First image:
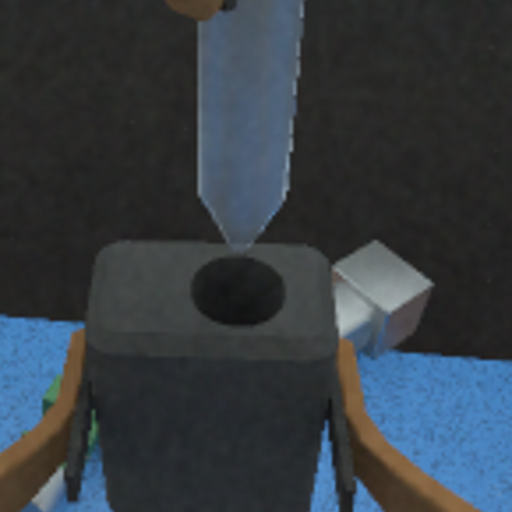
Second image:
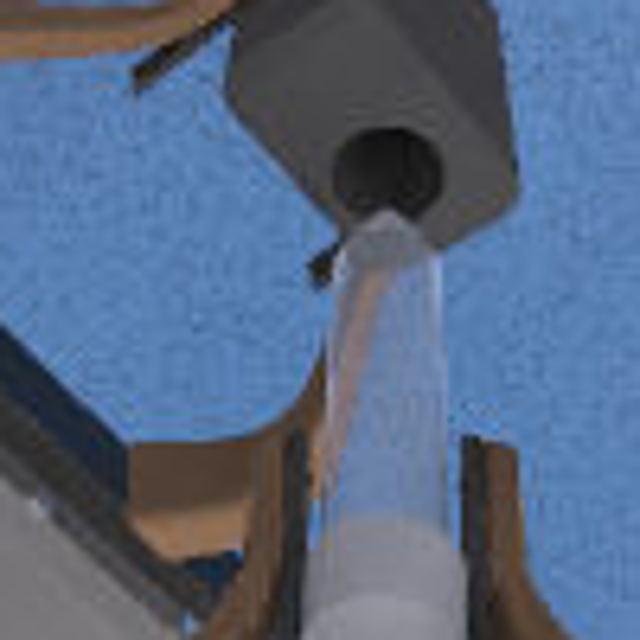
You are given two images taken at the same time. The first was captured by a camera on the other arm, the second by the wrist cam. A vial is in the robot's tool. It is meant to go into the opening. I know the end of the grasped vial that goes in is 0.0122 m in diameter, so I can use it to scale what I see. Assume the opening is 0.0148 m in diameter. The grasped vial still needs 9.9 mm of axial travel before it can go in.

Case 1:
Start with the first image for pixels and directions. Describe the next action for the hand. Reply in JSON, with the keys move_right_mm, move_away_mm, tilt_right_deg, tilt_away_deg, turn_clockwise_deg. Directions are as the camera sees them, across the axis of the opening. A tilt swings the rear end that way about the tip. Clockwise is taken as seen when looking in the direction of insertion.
{"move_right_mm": 0.0, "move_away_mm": 0.0, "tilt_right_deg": 0, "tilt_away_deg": 0, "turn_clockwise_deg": 0}
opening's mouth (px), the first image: (237, 289)
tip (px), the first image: (239, 244)
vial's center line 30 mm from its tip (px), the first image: (247, 72)
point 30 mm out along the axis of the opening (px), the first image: (244, 135)
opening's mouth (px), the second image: (387, 176)
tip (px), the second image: (387, 219)
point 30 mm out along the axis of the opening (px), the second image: (386, 318)
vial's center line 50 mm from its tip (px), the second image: (384, 509)
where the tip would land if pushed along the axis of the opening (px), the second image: (387, 176)
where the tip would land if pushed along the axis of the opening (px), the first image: (237, 289)
